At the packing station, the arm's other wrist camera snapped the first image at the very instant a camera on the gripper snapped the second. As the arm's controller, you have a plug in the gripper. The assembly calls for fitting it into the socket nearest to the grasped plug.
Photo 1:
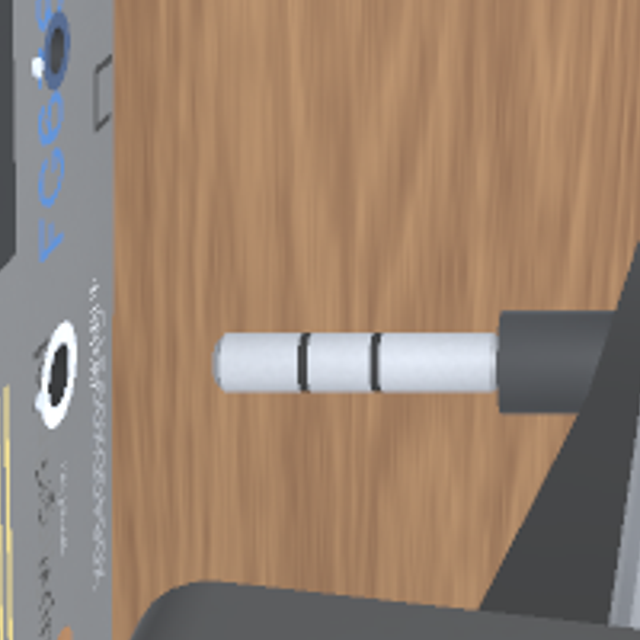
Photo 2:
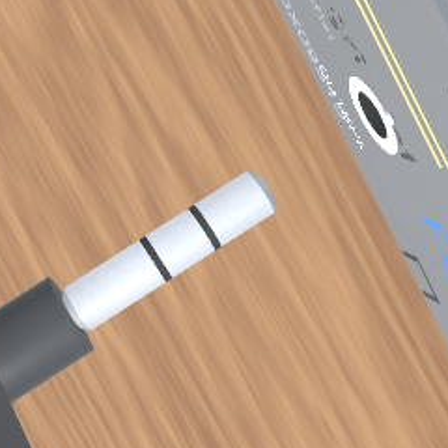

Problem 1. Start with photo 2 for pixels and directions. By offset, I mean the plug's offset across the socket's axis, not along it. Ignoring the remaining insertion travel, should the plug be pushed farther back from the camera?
No.
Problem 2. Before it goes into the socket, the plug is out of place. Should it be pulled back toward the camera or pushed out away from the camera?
Pulled back
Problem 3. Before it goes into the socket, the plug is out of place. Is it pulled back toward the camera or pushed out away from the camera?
Pushed out
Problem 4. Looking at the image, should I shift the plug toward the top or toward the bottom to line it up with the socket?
Shift it toward the top of the image.
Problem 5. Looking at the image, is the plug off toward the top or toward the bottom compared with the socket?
It's off toward the bottom of the image.
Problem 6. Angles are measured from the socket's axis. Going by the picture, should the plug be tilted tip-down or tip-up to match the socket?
tip-down
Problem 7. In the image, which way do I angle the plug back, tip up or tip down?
Tip down
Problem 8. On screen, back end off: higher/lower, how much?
Lower, 6°
